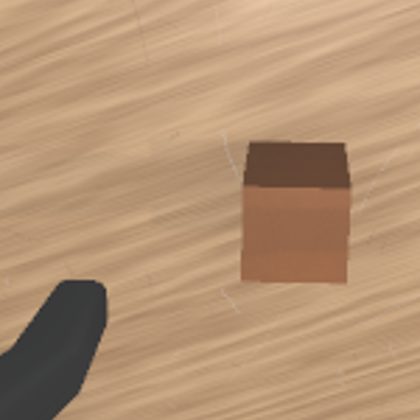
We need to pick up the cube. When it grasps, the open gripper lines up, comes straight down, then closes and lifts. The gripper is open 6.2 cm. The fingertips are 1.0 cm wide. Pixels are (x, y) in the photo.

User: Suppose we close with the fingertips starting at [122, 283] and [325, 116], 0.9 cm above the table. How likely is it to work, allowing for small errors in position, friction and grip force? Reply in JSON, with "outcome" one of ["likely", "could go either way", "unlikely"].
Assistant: {"outcome": "unlikely"}
